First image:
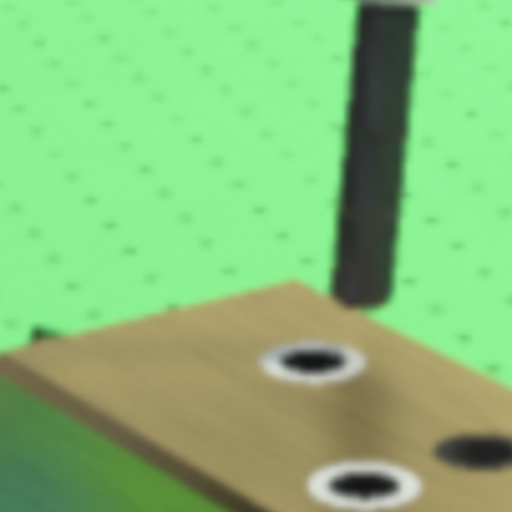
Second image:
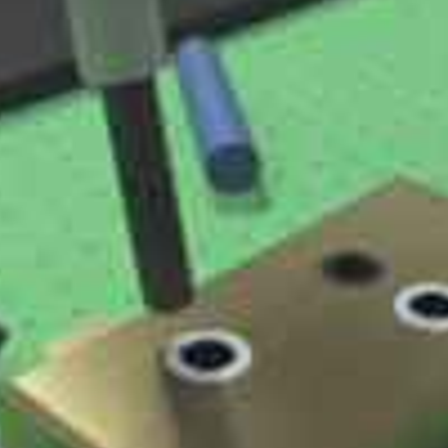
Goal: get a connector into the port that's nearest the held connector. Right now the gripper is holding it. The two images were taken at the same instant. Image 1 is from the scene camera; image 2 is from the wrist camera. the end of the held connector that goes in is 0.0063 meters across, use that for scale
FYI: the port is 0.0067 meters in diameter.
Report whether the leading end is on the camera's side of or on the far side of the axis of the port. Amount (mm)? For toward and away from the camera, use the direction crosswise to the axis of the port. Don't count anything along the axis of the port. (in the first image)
Far side, 3.8 mm
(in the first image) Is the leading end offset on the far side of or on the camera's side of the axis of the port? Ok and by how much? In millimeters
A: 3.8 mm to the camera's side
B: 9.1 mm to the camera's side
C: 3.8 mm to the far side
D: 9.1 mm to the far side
C
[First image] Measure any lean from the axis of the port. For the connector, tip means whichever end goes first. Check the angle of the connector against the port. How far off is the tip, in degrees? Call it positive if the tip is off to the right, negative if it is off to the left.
-5°
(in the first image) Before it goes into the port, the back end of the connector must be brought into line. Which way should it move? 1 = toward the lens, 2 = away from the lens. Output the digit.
1
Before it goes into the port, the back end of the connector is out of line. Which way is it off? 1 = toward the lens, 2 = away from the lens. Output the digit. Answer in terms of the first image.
2
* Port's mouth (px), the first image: (313, 362)
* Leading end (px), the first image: (360, 305)
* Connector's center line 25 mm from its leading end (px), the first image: (384, 50)
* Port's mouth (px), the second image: (208, 355)
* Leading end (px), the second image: (170, 305)
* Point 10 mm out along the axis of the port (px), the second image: (209, 284)
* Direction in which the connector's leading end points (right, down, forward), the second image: [0.17, 0.96, 0.22]
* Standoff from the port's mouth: 4.5 mm
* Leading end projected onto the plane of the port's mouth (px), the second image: (171, 336)
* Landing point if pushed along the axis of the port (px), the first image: (359, 348)
